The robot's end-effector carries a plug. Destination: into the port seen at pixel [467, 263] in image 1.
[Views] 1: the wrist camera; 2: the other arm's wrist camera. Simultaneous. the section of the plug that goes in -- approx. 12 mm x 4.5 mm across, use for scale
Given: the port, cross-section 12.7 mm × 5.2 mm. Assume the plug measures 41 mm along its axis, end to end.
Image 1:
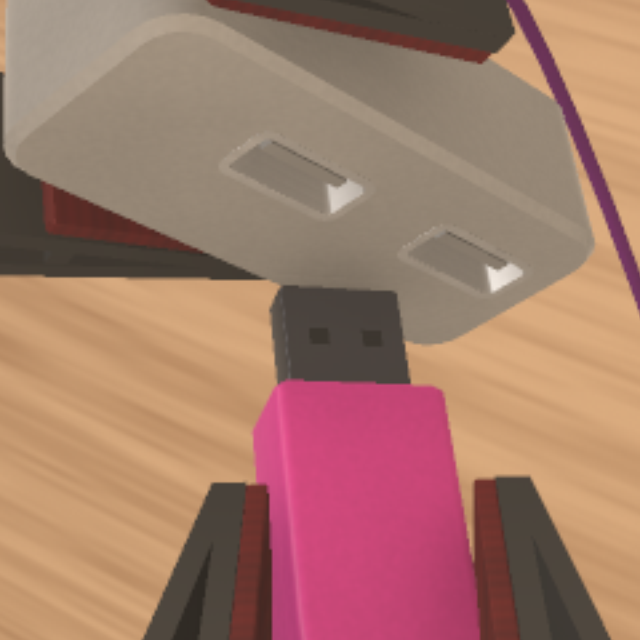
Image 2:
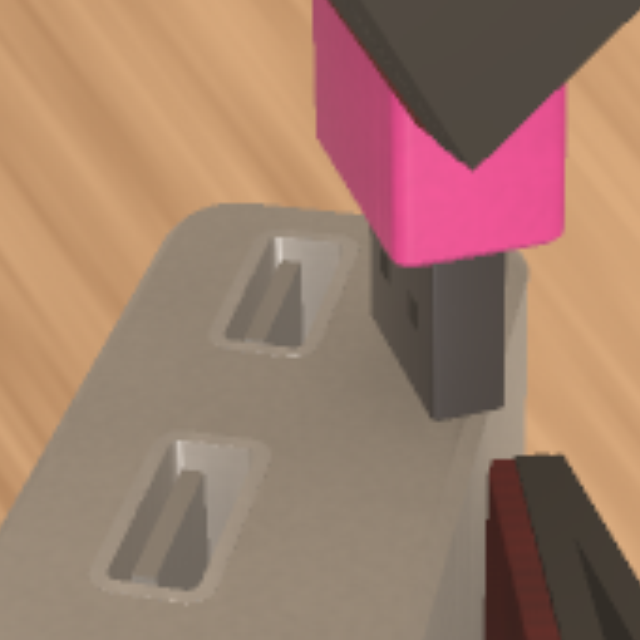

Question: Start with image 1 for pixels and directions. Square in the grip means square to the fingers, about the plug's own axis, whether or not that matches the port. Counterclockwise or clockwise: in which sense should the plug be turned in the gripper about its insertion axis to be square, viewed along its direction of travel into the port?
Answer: Counterclockwise

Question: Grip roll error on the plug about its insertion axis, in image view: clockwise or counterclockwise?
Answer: clockwise

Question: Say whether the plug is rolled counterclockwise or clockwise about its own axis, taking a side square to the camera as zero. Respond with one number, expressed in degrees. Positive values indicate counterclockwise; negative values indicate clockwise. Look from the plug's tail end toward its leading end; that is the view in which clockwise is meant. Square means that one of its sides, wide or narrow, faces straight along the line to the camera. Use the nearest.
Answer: -20
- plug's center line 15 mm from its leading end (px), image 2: (434, 144)
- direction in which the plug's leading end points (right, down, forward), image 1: [-0.12, -0.79, 0.60]

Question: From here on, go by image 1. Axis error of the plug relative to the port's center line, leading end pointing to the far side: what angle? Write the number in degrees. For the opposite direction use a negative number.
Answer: 0

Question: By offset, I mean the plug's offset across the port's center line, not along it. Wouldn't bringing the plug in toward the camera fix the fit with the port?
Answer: Yes
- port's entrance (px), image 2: (286, 290)
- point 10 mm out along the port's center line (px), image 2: (281, 155)
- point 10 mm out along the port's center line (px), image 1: (483, 351)

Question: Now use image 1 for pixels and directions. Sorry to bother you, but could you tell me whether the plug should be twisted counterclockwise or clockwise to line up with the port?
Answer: Clockwise

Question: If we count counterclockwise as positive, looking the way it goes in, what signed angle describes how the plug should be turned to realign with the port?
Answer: -30°
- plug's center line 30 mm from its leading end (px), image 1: (370, 591)
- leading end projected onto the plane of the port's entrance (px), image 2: (435, 377)
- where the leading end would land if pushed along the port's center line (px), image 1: (331, 289)
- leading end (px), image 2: (435, 362)
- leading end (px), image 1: (333, 299)
